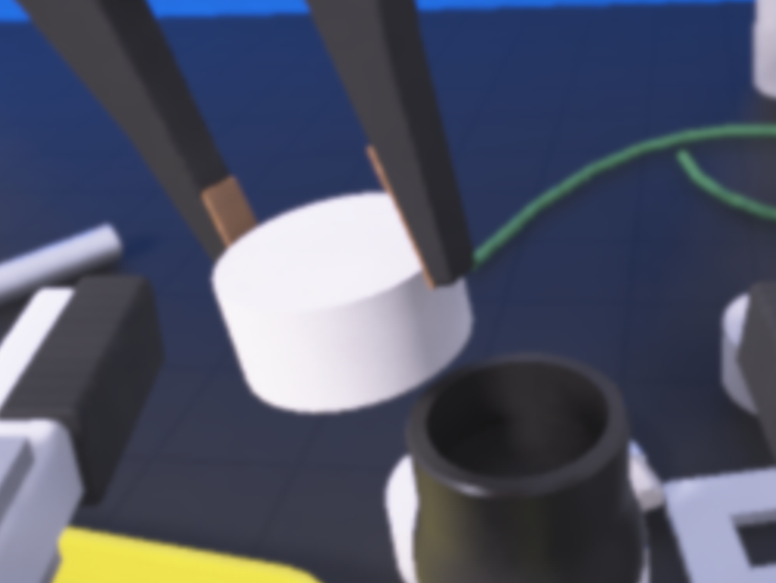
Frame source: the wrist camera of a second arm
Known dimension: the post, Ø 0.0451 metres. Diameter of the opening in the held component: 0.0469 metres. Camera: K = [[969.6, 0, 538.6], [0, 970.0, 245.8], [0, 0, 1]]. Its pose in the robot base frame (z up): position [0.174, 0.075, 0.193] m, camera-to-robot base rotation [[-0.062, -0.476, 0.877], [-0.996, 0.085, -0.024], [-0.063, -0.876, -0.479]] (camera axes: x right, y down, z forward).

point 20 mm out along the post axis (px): (509, 331)
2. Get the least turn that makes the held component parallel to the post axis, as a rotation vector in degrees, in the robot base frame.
[5, -1, 0]
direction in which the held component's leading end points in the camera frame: [0.15, 0.87, 0.47]
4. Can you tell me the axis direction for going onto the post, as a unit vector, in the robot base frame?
[0.00, 0.00, -1.00]
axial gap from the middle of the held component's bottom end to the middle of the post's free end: 0.0034 m
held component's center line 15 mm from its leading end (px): (344, 282)
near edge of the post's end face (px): (535, 487)
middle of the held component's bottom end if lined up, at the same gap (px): (516, 401)
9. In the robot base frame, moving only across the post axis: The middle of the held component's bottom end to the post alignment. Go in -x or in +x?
-x
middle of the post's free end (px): (517, 414)
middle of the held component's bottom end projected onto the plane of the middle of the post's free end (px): (362, 353)
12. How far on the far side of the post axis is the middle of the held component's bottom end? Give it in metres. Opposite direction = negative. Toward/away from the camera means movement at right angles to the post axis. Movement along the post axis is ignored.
0.0304
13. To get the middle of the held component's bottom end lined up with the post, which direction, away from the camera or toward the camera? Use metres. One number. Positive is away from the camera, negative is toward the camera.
-0.0304
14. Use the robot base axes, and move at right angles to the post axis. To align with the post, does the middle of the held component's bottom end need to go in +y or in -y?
-y
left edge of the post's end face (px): (409, 432)
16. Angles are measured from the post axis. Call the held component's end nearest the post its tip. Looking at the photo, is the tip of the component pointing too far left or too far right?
It's pointing too far right.
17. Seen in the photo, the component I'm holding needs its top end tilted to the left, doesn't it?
No
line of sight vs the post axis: 52°
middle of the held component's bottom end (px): (360, 340)
